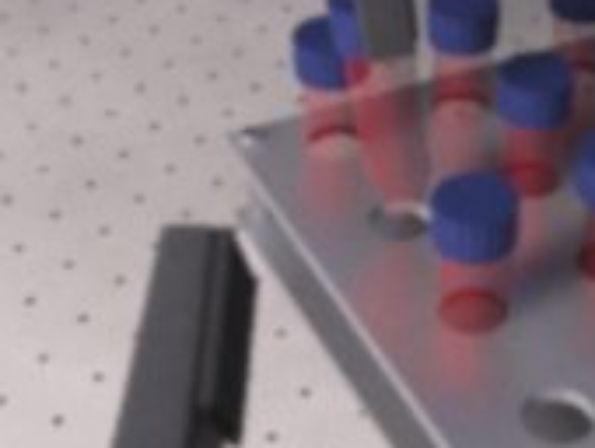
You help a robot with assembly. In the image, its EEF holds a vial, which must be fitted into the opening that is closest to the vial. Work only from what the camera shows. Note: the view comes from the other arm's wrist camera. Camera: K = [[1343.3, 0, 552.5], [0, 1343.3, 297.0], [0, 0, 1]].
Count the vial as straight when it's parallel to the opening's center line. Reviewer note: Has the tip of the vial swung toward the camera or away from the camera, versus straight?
The tip has swung 5° toward the camera.
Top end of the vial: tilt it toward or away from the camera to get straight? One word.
toward
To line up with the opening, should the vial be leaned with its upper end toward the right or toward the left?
Its upper end should be leaned toward the right.
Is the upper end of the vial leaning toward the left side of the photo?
Yes
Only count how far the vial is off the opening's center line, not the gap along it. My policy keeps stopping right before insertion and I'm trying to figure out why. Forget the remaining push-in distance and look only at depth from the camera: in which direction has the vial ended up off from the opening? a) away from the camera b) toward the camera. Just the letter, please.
b
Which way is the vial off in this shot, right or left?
It's off to the right.
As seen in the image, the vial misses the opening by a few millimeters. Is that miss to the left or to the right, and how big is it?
To the right, 1.8 mm
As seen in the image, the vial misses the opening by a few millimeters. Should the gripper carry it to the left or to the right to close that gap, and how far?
To the left, 1.8 mm
